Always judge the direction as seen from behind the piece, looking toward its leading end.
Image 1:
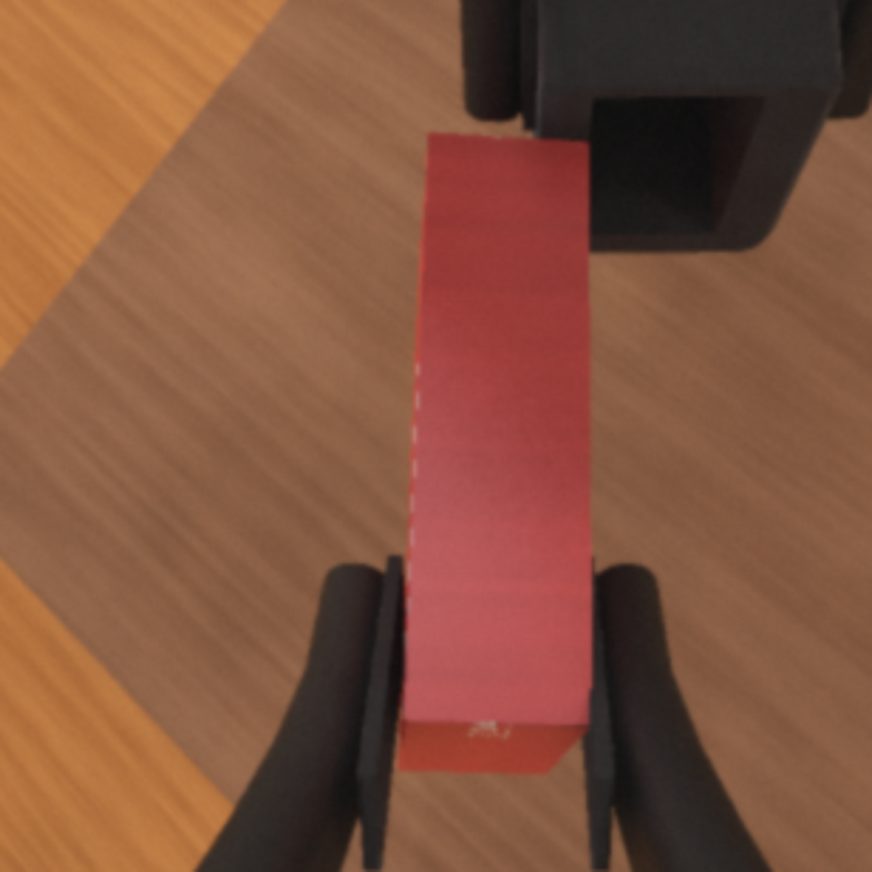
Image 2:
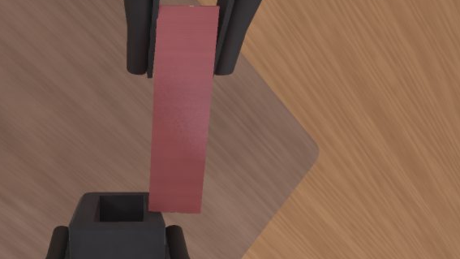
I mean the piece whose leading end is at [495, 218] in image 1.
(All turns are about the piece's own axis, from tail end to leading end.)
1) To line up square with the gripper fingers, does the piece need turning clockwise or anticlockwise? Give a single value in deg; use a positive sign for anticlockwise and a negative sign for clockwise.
5.1
